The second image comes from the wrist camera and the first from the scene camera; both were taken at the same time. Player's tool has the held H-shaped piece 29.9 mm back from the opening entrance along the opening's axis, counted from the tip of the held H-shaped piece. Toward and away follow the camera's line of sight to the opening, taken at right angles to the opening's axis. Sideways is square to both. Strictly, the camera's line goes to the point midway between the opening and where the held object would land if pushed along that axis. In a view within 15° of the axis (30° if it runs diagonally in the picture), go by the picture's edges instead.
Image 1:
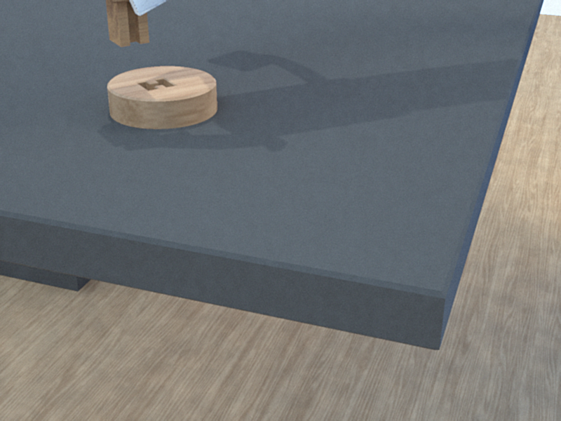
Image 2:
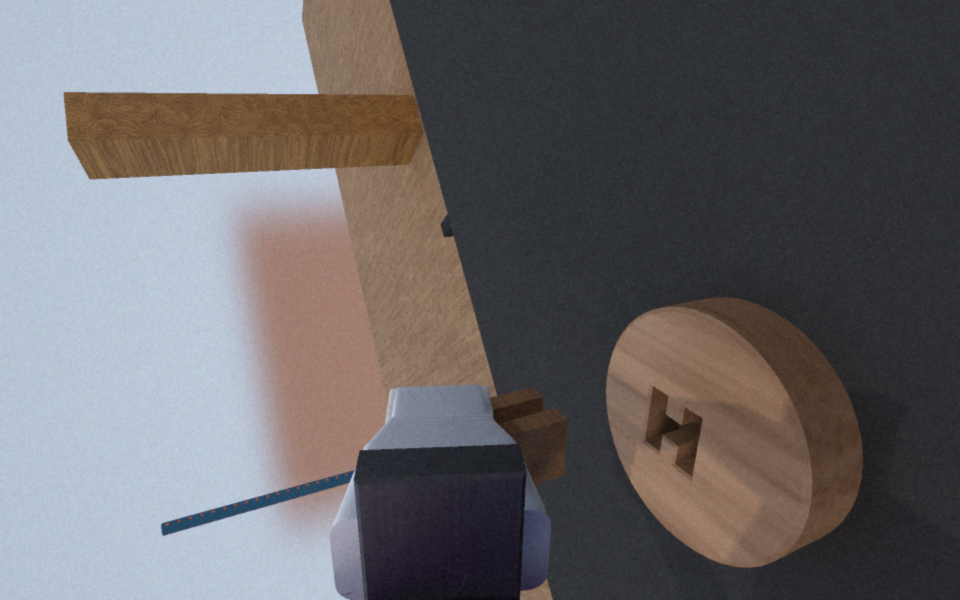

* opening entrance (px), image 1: [156, 83]
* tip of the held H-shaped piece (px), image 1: [129, 41]
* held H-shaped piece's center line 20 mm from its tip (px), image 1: [126, 8]
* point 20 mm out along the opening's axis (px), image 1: [154, 52]
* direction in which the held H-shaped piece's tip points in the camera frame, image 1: [-0.01, 0.88, 0.48]
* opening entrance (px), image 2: [669, 430]
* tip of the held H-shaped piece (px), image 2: [547, 429]
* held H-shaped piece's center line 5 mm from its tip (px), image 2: [532, 434]
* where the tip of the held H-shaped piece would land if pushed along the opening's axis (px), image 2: [631, 405]
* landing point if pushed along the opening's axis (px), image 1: [133, 88]

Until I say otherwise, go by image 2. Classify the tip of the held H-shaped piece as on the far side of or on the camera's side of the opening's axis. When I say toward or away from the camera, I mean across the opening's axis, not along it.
far side

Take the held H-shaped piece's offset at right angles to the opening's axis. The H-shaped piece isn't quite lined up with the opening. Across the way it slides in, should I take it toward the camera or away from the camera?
toward

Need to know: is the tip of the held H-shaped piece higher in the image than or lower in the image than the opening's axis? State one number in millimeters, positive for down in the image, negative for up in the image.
-9.8

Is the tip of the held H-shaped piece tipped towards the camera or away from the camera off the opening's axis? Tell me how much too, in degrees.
towards, 1°

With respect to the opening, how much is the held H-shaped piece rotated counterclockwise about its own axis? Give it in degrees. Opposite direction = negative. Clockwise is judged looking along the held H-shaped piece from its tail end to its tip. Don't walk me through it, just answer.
0
